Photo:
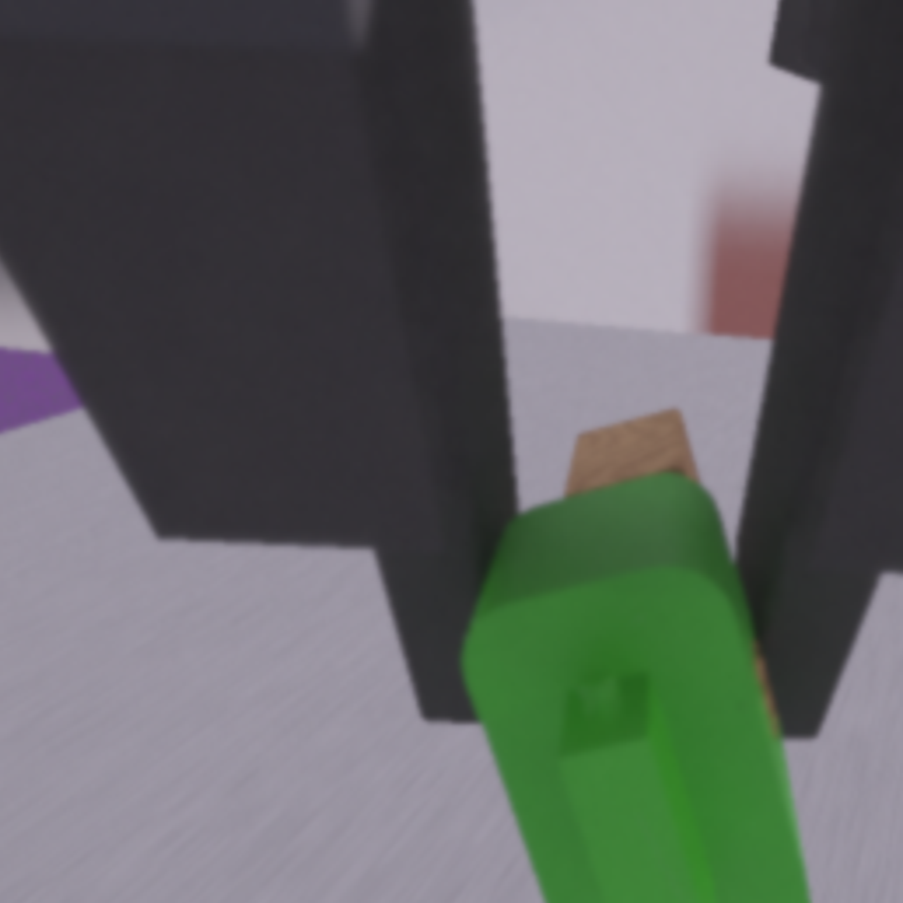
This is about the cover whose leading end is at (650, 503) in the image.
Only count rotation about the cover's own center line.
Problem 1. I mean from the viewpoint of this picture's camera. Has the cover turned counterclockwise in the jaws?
Yes

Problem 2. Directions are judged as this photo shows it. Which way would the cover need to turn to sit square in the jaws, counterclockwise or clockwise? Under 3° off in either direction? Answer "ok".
Clockwise

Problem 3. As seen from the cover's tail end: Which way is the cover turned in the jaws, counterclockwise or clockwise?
Counterclockwise
